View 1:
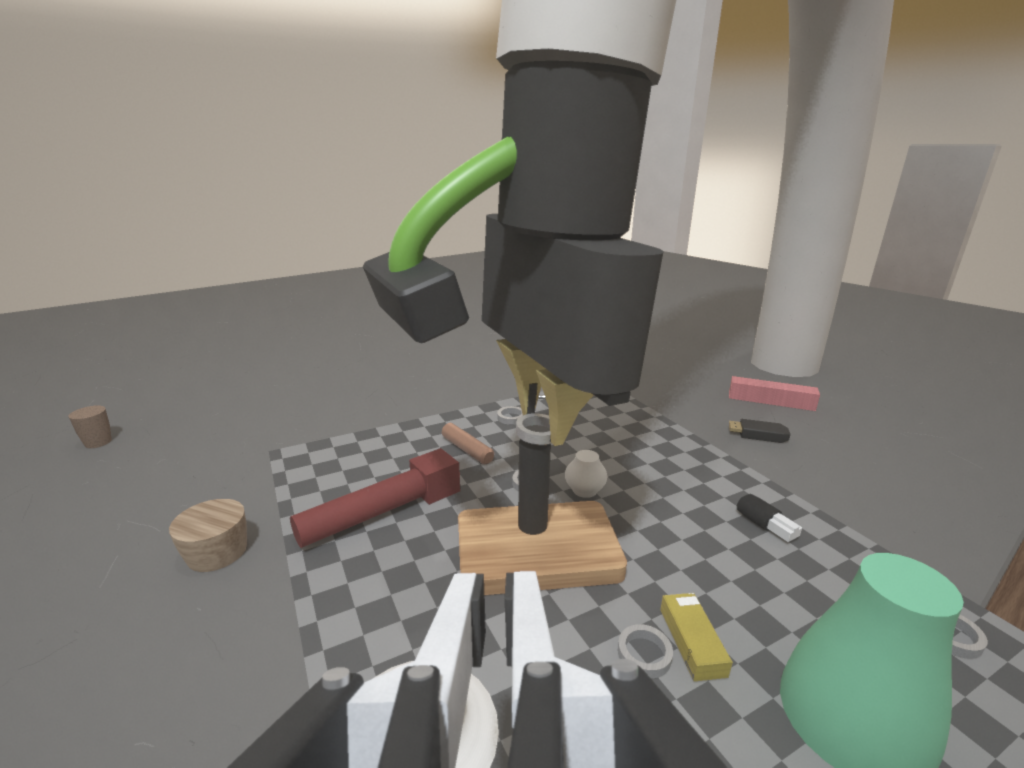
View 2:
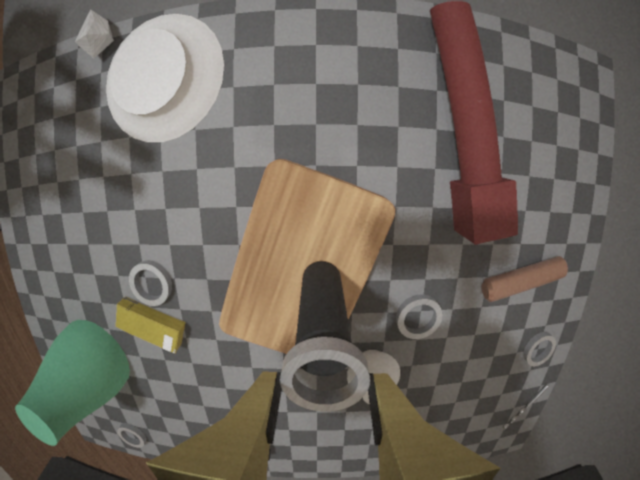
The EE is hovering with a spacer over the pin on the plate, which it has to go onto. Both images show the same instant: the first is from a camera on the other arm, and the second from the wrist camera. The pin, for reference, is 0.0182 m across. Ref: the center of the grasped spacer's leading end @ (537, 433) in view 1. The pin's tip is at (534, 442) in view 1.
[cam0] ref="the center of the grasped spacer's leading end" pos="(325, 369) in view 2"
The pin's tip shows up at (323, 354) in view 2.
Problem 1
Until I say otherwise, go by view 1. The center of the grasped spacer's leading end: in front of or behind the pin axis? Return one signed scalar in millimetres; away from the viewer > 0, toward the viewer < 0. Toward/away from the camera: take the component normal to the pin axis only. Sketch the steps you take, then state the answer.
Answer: View 1: leading end at (537, 433), pin at (534, 442)
View 2: leading end at (325, 369), pin at (323, 354)
Let g be the gap along the axis, d the offset away from view 1's camera, and s the offset to the right in view 1
s ≈ 1.5 mm
In view 1 it looks 5.2 mm out along the axis: 0.86 g + 0.51 d = 5.2
In view 2 it looks 0.3 mm across the axis (right is positive): 0.85 d - 0.53 s = 0.3
Solving: g = 5.3 mm, d = 1.3 mm
So: 1.3
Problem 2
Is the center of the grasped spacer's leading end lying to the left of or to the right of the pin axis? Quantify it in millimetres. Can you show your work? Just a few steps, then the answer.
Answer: Leading end at (537, 433), pin at (534, 442)
Gap along the axis ≈ 5.2 mm
Pushed straight on, it lands at (537, 441)
Its miss has a component of 2.7 px to the right
Scale that way ≈ 1.76 px/mm
Offset = 2.7 / 1.76 = 1.5 mm
So: Right, 1.5 mm
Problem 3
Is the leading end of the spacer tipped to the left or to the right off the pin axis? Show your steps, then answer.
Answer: Leading end at (537, 433)
10 mm back along its center line: (539, 417)
If it were straight, that would be at (538, 417)
The difference has a component of 1.1 px to the right
At about 1.79 px/mm, that's 1.1 / 1.79 = 0.6 mm
Its rear end leans asin(0.6 / 10) = 3° that way, so its leading end points to the left
So: Left
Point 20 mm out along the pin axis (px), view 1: (535, 410)
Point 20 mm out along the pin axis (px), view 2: (325, 399)
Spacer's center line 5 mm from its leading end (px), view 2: (325, 381)
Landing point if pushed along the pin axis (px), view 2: (324, 359)
